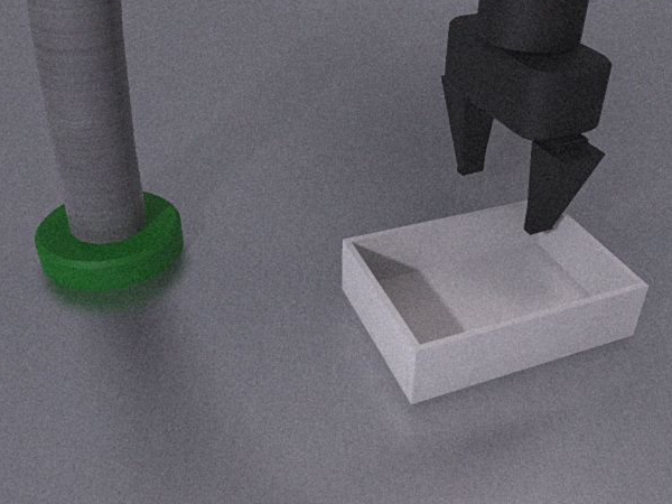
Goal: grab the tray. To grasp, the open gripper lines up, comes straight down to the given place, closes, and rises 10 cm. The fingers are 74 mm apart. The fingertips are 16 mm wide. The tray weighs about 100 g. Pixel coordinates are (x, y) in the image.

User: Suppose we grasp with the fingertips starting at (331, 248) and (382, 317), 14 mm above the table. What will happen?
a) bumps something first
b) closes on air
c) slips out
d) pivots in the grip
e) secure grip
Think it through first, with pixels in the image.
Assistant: Way in: a finger hits the tray at (374, 288).
Answer: a
